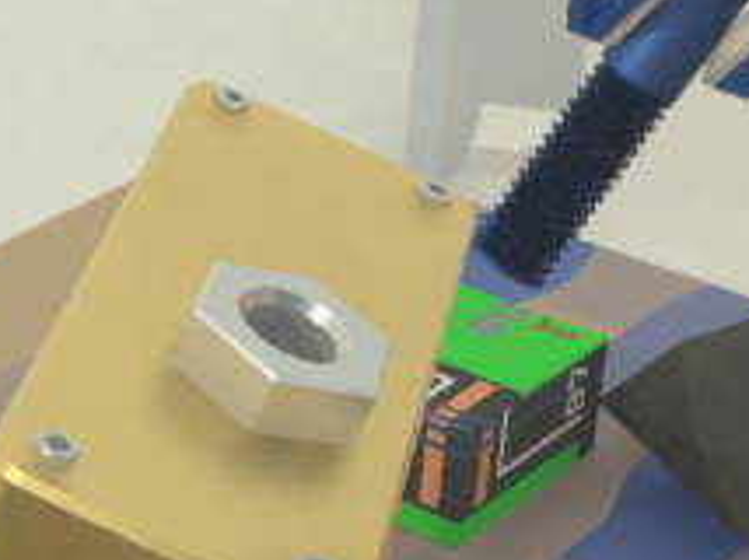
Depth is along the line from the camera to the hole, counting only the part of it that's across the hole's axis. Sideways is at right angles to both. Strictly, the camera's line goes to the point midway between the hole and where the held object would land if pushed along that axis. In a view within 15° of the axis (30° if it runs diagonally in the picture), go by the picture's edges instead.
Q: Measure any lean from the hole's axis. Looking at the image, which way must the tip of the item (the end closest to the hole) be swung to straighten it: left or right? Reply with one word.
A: right
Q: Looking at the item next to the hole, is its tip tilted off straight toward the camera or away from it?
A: Its tip is tilted off toward the camera.
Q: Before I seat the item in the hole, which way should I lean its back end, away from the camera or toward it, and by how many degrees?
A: Toward the camera, by 12 degrees.
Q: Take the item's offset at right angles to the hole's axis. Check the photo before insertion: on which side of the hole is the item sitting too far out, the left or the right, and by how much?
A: The right, 14.3 mm
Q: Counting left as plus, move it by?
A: 14.3 mm
